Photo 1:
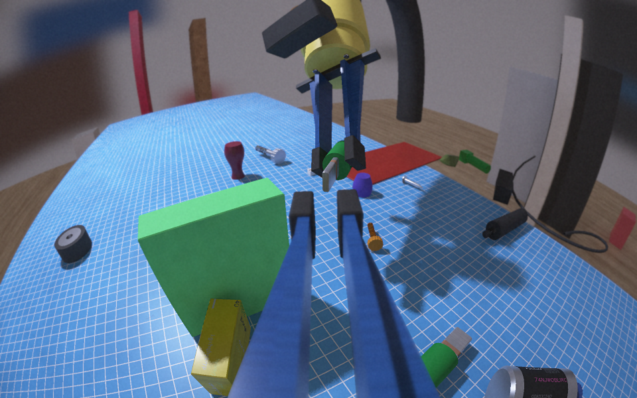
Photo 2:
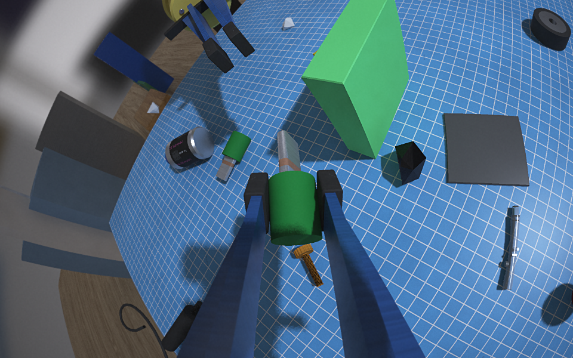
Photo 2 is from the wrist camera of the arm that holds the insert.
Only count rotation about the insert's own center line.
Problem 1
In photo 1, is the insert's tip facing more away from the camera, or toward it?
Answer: Toward
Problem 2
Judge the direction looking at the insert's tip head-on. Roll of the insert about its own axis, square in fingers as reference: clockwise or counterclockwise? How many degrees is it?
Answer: 26.2 deg clockwise
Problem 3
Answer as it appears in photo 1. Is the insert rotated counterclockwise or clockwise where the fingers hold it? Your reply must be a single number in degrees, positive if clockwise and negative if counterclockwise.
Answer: 26.2
